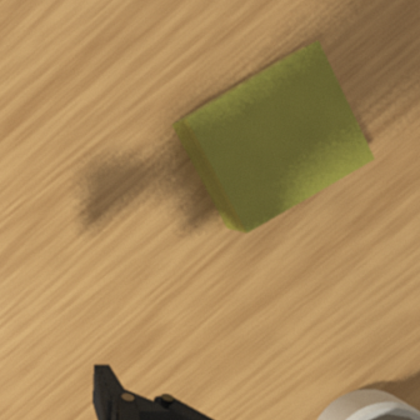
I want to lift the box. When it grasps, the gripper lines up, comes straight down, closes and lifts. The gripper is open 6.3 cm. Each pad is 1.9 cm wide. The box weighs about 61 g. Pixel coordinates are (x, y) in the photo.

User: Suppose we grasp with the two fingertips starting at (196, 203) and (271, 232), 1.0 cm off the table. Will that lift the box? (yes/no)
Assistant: no
